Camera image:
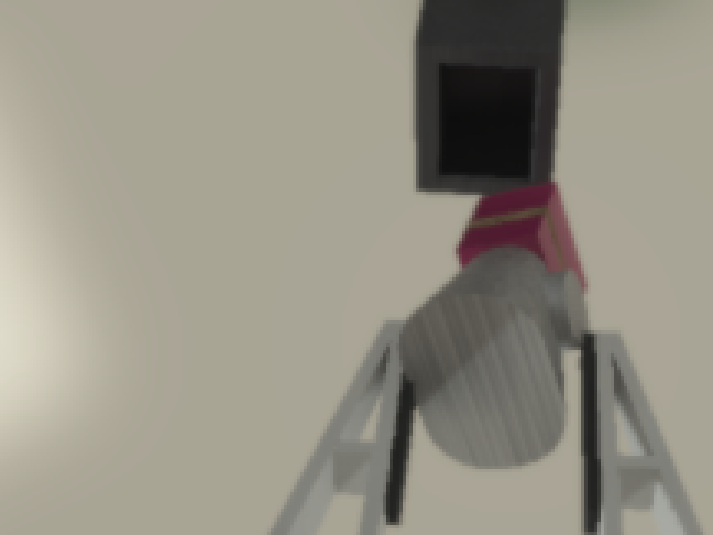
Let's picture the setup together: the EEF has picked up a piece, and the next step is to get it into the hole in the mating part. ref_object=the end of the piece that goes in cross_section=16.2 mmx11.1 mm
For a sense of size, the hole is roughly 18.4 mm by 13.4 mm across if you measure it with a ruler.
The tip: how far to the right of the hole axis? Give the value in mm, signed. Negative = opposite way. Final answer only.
+8.2

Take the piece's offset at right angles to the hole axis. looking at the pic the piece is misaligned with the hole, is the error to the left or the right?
to the right

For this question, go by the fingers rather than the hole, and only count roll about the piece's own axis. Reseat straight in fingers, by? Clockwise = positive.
+19°

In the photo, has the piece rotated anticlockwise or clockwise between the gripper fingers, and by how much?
It has rotated 19° anticlockwise between the fingers.

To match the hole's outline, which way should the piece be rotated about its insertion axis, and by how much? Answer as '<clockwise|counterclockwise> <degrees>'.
clockwise 20

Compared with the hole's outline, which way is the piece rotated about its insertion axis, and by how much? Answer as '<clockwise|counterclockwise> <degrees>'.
counterclockwise 20

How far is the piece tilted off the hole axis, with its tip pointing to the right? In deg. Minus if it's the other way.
+8

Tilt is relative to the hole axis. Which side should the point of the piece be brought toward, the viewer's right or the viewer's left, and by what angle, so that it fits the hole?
The viewer's left, 8°

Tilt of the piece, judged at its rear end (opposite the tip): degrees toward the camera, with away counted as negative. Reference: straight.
12°

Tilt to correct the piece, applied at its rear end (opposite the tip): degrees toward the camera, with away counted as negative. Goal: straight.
-12°

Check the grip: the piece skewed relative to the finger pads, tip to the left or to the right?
Right

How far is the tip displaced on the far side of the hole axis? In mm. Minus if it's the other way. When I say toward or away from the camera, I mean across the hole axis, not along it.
+11.5

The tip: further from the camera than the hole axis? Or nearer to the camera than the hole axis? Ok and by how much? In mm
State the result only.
Further, 11.5 mm

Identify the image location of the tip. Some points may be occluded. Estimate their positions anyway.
(536, 234)

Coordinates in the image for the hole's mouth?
(485, 125)

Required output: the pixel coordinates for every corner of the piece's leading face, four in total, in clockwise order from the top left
(490, 197), (555, 183), (581, 271), (518, 283)

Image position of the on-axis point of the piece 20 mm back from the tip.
(512, 301)

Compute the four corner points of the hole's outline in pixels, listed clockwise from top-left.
(438, 65), (537, 71), (530, 181), (437, 176)

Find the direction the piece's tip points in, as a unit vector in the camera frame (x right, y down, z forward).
[0.17, -0.50, 0.85]

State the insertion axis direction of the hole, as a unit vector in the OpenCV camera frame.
[0.04, -0.68, 0.74]

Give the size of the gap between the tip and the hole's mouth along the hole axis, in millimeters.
9.2 mm

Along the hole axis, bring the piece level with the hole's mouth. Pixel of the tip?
(538, 195)

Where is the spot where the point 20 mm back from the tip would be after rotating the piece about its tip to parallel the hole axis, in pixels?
(532, 329)
